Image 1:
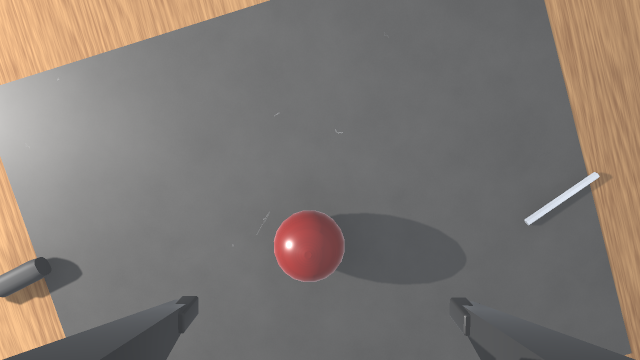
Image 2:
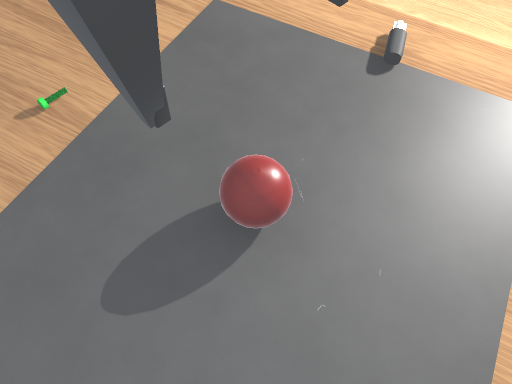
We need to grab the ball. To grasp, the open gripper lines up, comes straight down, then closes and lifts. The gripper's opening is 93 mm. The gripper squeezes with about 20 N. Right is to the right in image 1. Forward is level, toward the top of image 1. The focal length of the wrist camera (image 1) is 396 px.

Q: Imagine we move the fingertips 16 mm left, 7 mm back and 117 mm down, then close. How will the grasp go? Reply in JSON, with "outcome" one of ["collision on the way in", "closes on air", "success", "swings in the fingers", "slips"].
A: {"outcome": "success"}

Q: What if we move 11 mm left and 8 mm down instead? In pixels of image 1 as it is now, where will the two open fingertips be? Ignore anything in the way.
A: (177, 297) and (415, 298)

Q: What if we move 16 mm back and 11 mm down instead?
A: (208, 332) and (439, 334)
